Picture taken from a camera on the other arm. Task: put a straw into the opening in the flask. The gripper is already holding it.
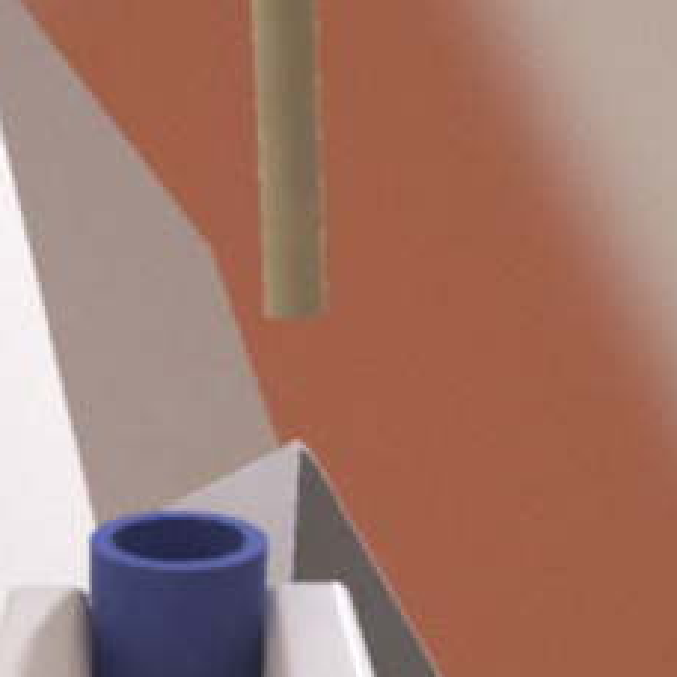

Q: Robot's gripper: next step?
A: Tilt the straw's back end 4° right and 3° farther from the camera, pivoting on its leading end. Shift the straw 10 mm left and 7 mm farther from the camera. Then slide it straight in.

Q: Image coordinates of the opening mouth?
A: x=178, y=538

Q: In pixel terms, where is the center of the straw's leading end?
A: x=295, y=312

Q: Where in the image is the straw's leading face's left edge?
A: x=266, y=313

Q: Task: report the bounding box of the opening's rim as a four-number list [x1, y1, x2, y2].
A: [109, 516, 247, 562]

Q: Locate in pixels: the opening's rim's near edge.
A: x=175, y=562

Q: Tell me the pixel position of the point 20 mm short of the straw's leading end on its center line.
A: x=286, y=52

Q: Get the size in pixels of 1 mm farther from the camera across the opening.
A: 3.7

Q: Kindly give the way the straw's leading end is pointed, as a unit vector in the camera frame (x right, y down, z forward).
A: [0.07, 0.94, 0.34]

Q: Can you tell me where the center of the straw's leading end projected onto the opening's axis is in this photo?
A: x=180, y=296

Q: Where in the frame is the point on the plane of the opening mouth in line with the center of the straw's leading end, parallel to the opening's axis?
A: x=287, y=568
